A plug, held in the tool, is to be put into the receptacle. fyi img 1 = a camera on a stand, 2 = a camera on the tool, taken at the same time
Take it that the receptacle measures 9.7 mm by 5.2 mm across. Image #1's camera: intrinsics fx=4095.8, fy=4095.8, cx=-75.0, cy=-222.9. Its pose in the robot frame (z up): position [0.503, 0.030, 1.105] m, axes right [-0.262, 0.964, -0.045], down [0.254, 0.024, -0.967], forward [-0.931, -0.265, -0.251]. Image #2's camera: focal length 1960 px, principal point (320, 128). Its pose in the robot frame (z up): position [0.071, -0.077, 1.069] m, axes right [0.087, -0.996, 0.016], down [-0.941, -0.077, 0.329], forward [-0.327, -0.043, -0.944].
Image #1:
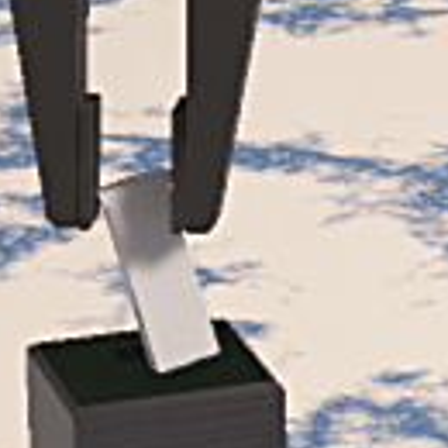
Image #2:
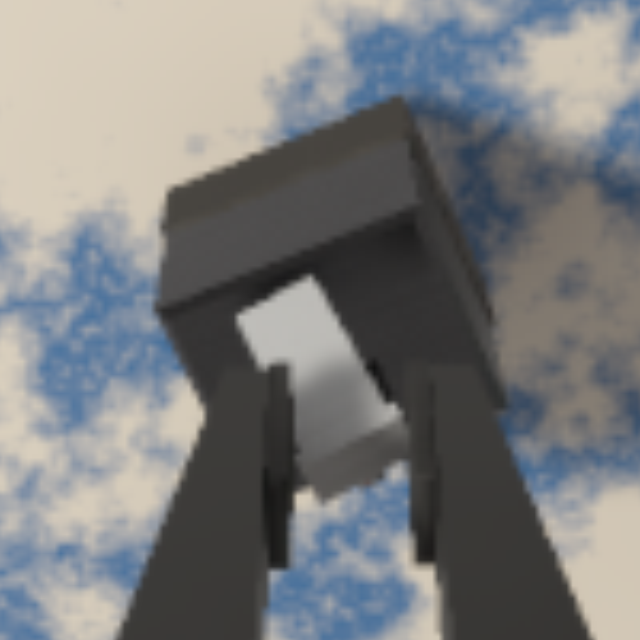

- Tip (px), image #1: (185, 361)
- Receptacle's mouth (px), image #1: (149, 350)
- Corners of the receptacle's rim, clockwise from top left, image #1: (111, 348), (176, 339), (187, 353), (120, 362)
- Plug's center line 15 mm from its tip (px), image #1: (154, 258)
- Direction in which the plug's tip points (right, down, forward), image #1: [0.29, 0.95, 0.05]
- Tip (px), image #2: (280, 310)
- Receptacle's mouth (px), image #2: (343, 396)
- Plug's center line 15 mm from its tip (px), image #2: (323, 391)
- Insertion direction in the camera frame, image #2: [-0.02, -0.33, 0.94]
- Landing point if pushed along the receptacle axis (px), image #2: (281, 295)
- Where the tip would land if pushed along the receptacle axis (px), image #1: (186, 385)
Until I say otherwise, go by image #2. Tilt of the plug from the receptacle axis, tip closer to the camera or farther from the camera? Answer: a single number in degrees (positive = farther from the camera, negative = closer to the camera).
-9.2
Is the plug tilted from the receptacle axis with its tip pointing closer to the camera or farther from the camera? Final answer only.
Closer
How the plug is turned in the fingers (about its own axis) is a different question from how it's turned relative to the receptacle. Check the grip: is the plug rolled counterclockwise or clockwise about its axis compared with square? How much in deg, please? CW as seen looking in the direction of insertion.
21.1° counterclockwise
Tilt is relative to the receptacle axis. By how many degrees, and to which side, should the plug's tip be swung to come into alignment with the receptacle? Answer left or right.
16.1 degrees, right
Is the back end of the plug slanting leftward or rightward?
It slants rightward.
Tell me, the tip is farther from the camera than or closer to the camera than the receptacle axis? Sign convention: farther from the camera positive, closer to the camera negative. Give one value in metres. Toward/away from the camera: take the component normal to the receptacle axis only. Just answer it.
-0.0120
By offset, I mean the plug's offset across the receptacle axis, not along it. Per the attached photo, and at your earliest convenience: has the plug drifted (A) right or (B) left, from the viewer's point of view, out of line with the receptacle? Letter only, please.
B
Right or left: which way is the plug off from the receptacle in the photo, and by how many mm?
Left, 6.4 mm
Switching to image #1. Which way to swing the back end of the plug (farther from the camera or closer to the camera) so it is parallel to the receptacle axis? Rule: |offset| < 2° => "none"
Closer
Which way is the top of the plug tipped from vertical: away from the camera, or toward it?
away
